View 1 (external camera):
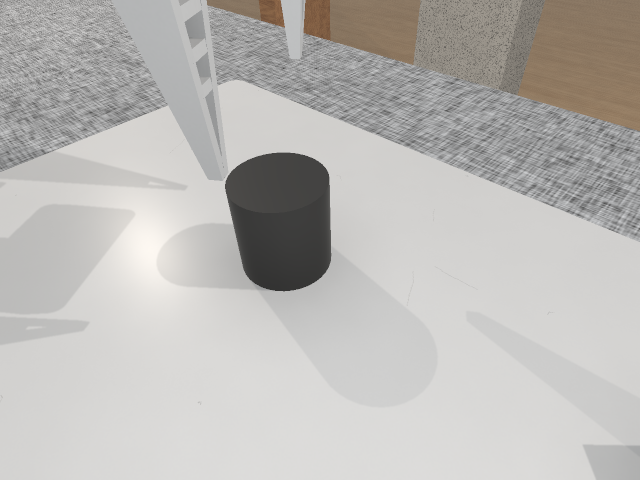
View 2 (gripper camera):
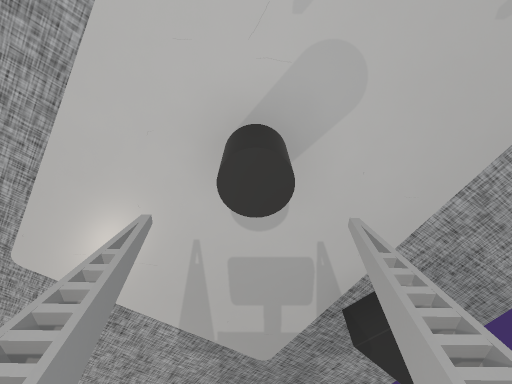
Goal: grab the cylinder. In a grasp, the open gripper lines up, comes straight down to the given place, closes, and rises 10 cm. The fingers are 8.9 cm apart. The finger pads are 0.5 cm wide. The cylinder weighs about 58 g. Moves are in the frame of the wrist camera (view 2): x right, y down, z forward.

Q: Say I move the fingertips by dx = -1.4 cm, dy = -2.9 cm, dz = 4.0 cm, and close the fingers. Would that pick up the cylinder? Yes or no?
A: Yes

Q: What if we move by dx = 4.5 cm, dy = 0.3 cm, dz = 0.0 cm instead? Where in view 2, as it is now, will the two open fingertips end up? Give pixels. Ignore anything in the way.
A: (251, 224) and (446, 227)

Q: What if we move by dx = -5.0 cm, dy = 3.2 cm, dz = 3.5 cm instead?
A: (86, 269) and (242, 271)

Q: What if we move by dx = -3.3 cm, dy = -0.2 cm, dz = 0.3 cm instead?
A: (83, 212) and (275, 215)

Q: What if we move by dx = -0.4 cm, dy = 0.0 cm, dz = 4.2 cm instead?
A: (170, 212) and (319, 214)

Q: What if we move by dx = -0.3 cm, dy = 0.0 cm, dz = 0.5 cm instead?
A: (149, 216) and (339, 219)

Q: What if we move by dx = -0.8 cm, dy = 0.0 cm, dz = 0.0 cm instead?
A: (133, 217) and (330, 221)

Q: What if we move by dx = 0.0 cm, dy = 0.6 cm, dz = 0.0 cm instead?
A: (152, 231) and (348, 234)
